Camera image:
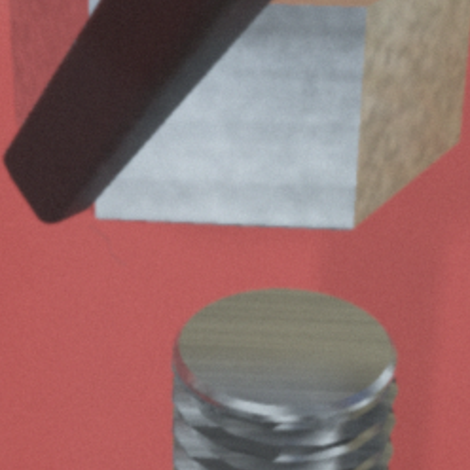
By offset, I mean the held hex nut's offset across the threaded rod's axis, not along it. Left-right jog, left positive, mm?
-4 mm
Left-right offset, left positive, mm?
4 mm
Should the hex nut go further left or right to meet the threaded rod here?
right
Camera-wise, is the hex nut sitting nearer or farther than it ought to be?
farther
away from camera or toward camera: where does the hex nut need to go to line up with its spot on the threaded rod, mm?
toward camera, 4 mm
